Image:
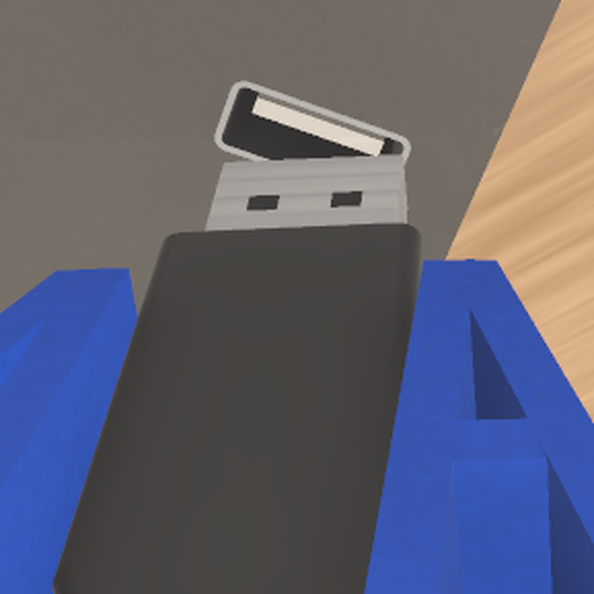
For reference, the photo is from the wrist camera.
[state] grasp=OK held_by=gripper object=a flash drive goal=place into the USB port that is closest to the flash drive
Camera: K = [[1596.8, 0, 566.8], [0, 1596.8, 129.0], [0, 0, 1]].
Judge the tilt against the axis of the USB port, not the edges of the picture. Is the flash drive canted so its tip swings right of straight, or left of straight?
Left
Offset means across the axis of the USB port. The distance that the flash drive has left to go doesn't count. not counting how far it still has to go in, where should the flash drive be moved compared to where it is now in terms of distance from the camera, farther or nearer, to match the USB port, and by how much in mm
farther, 1.5 mm
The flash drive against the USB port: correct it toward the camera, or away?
away
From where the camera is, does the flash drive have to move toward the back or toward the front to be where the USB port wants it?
back
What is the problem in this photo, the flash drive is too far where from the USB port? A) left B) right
B
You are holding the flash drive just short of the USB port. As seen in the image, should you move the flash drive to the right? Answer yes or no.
No
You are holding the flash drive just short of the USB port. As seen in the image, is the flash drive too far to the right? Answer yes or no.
Yes
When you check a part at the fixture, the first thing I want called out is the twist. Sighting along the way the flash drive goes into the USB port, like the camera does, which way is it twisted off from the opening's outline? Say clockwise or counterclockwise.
counterclockwise
